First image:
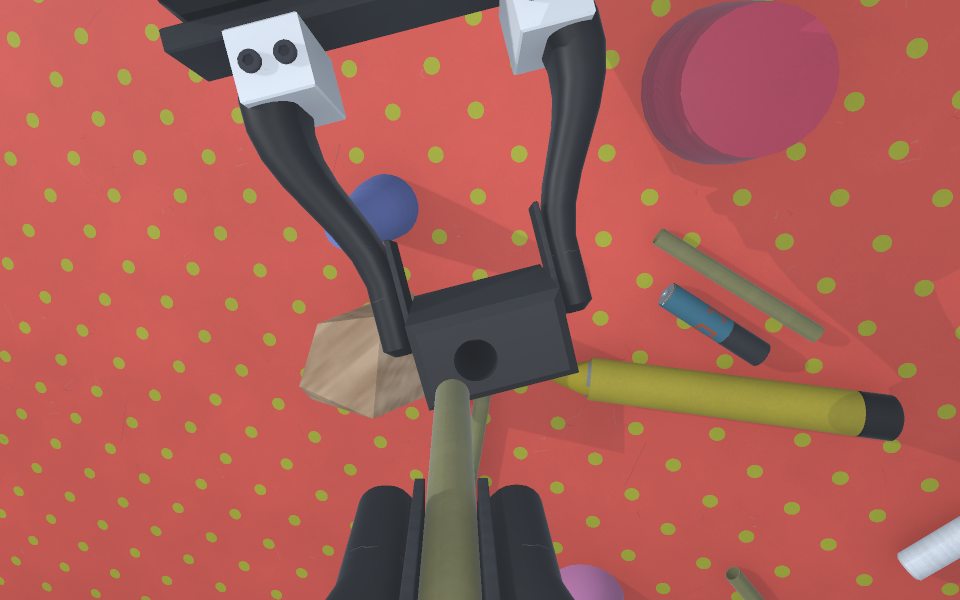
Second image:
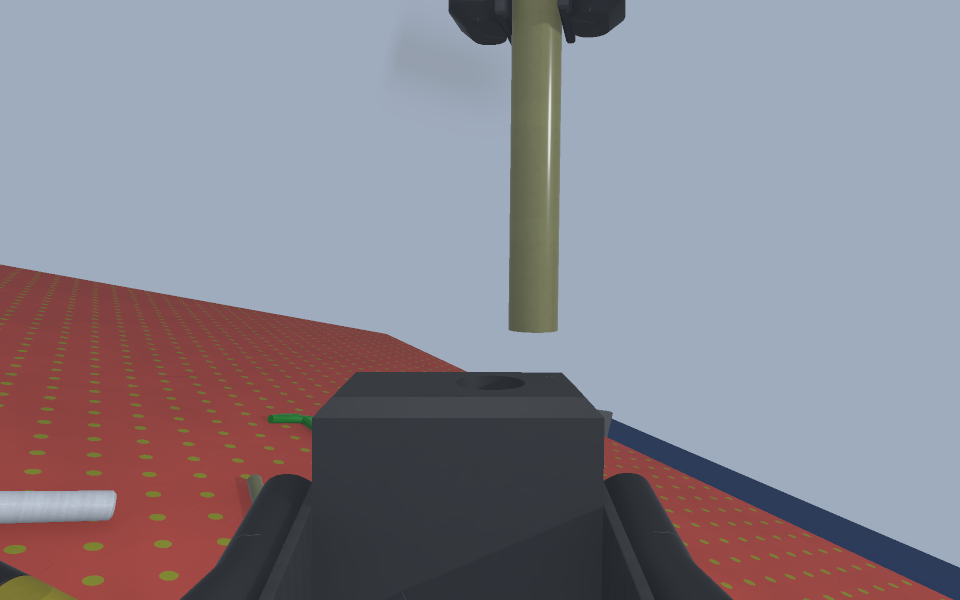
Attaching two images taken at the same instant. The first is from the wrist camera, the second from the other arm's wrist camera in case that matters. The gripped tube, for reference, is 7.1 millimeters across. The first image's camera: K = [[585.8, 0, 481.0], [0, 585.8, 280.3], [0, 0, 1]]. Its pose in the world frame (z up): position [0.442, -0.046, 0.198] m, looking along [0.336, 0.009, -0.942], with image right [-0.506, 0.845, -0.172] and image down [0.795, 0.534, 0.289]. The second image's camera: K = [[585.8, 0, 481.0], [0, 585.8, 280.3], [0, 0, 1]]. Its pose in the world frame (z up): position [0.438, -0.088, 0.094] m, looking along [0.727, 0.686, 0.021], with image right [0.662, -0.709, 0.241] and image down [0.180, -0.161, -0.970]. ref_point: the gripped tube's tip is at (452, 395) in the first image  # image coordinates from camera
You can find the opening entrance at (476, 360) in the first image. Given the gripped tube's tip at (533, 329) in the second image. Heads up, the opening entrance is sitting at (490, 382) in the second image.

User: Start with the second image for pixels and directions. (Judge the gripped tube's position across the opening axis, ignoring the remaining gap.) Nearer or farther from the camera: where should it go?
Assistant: nearer
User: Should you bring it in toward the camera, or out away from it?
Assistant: In toward the camera
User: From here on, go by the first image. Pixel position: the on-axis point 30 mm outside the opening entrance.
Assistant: (482, 419)
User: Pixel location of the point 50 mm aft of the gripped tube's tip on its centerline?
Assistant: (450, 551)
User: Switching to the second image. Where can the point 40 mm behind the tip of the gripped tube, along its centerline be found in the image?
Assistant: (536, 47)
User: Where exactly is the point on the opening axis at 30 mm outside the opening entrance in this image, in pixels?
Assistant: (492, 162)
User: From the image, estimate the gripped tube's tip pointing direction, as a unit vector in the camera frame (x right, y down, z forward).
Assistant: [-0.01, 1.00, 0.03]
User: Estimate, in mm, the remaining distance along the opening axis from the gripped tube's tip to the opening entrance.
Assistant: 6.8 mm
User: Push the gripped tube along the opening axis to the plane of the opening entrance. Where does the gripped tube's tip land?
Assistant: (532, 377)
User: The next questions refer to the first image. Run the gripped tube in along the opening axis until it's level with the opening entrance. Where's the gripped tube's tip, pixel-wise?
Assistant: (452, 383)
